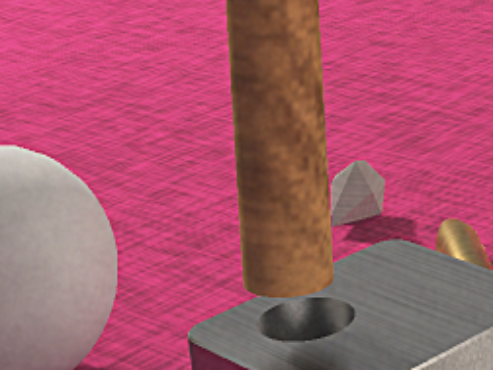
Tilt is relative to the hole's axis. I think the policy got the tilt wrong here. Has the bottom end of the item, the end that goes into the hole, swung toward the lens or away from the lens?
toward
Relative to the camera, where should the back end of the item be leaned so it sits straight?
Toward the camera
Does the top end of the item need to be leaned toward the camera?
Yes
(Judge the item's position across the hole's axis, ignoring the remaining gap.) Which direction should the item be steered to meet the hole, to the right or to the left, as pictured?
It should be steered to the right.
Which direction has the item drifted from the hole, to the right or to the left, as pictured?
It has drifted to the left.
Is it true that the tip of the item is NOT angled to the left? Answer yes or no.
no
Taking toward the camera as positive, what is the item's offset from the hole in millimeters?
3.1 mm
